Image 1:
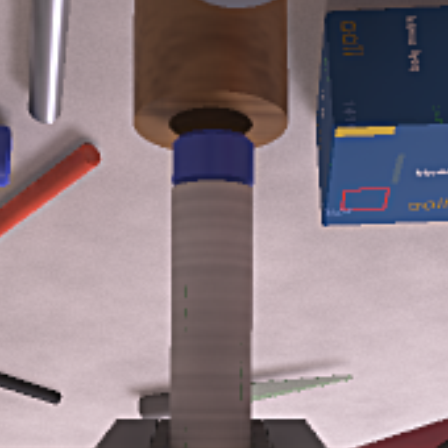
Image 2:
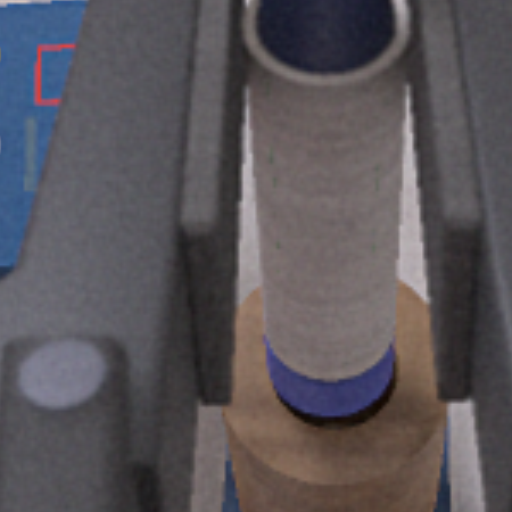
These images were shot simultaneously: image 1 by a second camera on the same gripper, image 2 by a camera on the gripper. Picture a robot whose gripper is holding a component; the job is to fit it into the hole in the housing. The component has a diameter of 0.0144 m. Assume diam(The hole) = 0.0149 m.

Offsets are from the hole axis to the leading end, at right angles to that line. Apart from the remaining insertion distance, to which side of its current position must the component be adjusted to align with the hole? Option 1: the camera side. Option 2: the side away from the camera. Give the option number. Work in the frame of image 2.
2

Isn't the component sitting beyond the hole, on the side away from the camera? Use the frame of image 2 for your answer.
No

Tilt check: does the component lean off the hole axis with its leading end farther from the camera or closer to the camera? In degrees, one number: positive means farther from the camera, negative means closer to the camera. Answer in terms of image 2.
-7

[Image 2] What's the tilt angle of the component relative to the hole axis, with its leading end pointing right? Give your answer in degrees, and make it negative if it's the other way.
-1
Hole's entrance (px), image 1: x=210, y=124
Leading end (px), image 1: x=213, y=139
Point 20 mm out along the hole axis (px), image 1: x=210, y=235
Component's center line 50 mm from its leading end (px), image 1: x=210, y=423
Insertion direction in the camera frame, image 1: [0.00, -0.99, 0.10]
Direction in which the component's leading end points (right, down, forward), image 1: [0.01, -1.00, -0.02]
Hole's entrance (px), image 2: x=334, y=367
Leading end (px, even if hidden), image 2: x=330, y=362
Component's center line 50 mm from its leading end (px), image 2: x=326, y=73
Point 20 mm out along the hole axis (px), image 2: x=332, y=290
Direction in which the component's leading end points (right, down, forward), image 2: [0.03, 0.70, 0.72]
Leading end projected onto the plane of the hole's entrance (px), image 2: x=330, y=373
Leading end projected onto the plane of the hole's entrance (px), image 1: x=213, y=123
